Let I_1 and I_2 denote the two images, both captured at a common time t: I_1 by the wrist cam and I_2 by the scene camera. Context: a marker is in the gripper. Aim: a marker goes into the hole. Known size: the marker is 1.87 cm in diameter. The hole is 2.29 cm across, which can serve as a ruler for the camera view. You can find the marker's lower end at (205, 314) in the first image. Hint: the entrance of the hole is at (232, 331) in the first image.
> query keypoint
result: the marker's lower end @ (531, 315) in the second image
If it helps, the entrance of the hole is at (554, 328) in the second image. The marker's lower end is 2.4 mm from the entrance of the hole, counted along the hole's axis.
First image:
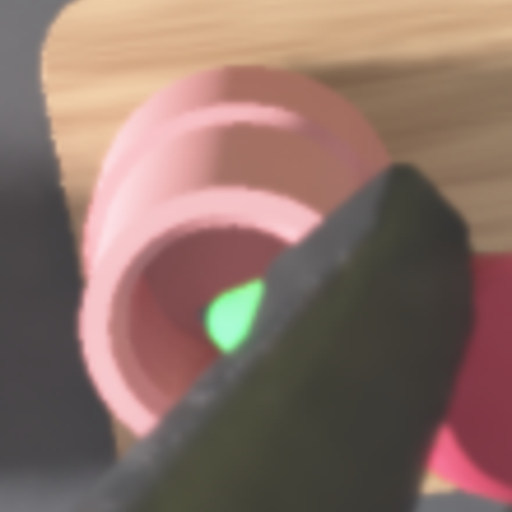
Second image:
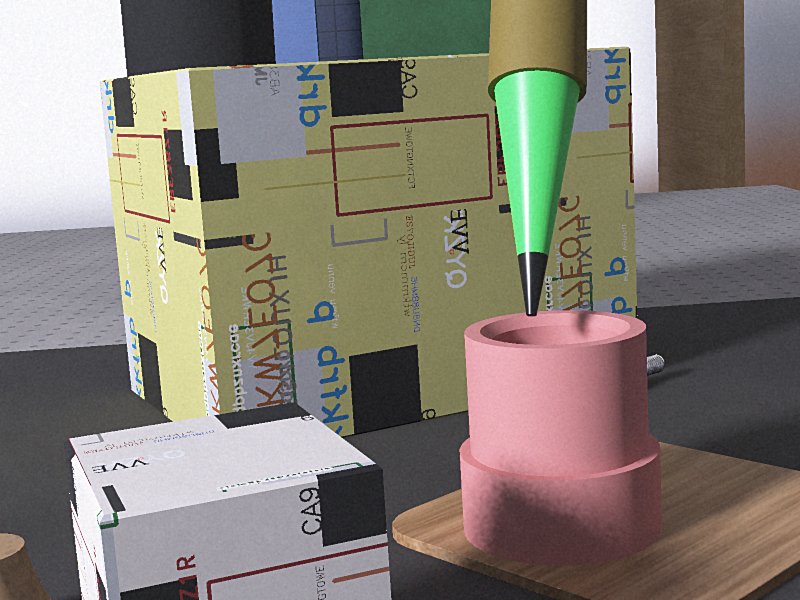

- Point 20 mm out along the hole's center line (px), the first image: (222, 409)
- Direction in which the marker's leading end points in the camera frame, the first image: [-0.35, -0.08, 0.93]
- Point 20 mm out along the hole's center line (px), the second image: (550, 217)
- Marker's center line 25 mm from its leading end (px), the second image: (534, 185)
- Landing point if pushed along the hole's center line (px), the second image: (532, 328)
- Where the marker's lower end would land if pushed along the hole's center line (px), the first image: (206, 305)
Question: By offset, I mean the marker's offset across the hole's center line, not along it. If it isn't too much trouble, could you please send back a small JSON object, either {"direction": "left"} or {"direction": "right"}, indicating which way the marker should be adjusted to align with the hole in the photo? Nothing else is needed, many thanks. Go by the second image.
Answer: {"direction": "right"}
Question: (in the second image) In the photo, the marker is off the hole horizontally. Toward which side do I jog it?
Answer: The right side
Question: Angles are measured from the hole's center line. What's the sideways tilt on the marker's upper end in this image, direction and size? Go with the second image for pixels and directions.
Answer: Right, 3°
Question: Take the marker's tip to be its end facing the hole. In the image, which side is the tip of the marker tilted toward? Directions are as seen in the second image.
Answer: Left
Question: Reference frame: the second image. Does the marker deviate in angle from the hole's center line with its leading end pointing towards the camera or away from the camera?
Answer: Towards
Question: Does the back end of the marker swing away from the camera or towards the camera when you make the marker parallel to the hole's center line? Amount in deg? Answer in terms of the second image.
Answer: 28 degrees towards
